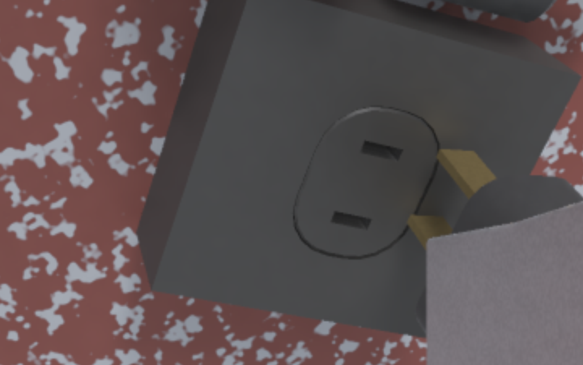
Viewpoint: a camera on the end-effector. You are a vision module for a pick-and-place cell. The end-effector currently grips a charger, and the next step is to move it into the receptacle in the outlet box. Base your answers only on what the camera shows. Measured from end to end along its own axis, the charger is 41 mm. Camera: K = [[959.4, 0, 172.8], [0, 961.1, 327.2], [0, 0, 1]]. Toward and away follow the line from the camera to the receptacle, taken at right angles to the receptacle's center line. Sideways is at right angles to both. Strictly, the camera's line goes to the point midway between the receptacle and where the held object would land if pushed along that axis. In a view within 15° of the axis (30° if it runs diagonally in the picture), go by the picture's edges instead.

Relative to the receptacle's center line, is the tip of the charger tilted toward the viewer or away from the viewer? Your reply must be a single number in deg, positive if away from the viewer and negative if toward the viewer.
-10
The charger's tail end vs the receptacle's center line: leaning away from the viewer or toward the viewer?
away
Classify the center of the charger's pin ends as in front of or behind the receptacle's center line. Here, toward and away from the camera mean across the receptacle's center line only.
behind
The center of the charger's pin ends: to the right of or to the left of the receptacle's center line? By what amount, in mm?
right, 8.9 mm
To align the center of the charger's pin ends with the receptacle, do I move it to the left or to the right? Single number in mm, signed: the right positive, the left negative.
-8.9
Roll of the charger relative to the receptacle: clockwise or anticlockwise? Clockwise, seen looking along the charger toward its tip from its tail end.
anticlockwise
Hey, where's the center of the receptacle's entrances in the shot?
[366, 186]
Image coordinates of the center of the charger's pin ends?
[438, 186]
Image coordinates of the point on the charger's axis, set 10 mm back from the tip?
[466, 222]
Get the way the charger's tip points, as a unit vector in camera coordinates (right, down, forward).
[-0.23, -0.67, 0.71]
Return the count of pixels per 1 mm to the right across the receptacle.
6.3
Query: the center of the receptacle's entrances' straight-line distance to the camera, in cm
16.1 cm
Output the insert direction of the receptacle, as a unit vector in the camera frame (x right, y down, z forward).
[-0.16, -0.56, 0.81]
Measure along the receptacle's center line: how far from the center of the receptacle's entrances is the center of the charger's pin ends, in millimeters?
1.4 mm
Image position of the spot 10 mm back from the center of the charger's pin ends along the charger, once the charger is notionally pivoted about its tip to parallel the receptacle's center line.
[463, 214]
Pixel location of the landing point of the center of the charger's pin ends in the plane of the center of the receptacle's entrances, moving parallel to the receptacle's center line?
[435, 182]
